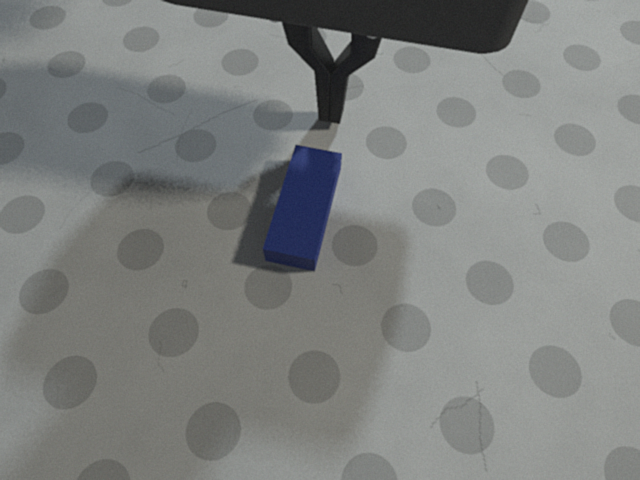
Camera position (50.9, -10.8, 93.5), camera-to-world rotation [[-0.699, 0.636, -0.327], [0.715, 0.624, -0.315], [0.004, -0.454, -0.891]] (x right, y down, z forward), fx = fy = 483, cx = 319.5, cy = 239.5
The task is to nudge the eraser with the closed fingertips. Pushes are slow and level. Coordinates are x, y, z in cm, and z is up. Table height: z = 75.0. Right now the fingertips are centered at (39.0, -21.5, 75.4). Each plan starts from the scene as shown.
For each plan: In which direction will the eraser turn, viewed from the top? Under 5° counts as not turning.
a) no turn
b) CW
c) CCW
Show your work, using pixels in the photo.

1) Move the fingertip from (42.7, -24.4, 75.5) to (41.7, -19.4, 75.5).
Center of mass: (304, 205)
Path: (234, 123) to (323, 172)
Looking along the push, its line passes 2.0 cm left of the center of mass.
Pushing on the left turns it clockwise.
Answer: b

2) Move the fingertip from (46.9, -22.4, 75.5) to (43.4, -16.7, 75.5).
Center of mass: (304, 205)
Path: (190, 202) to (341, 233)
Looking along the push, its line passes 0.9 cm right of the center of mass.
Pushing on the right turns it counterclockwise.
Answer: c

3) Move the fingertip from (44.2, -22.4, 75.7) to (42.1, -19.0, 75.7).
Center of mass: (304, 205)
Path: (237, 163) to (324, 180)
Looking along the push, its line passes 1.4 cm left of the center of mass.
Pushing on the left turns it clockwise.
Answer: b

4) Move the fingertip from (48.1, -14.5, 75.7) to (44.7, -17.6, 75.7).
Center of mass: (304, 205)
Path: (298, 346) to (303, 236)
The line of the push goes through the center of mass.
That leaves almost no lever to turn it.
Answer: a

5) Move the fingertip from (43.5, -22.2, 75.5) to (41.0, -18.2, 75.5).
Center of mass: (304, 205)
Path: (252, 160) to (353, 179)
Looking along the push, its line passes 1.9 cm left of the center of mass.
Pushing on the left turns it clockwise.
Answer: b

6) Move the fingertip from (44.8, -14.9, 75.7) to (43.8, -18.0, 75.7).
Center of mass: (304, 205)
Path: (350, 281) to (313, 218)
The line of the push goes through the center of mass.
The fingertip meets that side 49° from head-on, so it slides along it, and the force ends up left of the center of mass.
That turns it clockwise.
Answer: b
